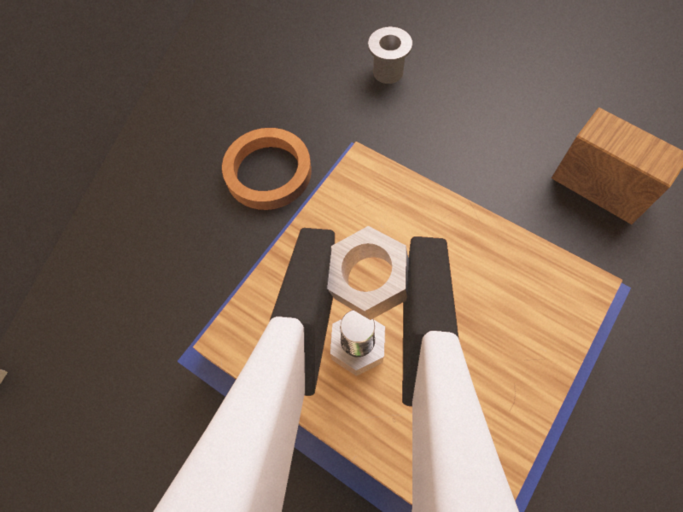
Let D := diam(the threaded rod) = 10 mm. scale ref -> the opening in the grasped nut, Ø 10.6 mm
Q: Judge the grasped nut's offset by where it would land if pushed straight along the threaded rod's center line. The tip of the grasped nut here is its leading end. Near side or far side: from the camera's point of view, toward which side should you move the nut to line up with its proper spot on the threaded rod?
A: Near side
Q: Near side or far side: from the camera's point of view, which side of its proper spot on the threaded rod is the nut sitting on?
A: Far side
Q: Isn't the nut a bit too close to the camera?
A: No
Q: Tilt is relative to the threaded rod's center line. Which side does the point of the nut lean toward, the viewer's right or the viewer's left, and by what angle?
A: The viewer's right, 8.7°
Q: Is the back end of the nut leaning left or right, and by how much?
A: Left, 8.7°
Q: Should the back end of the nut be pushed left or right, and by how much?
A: Right, 8.7°
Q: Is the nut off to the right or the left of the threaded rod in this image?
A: The right
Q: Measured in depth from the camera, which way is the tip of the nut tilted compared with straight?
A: Away from the camera
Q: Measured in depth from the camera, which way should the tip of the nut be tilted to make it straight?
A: Toward the camera
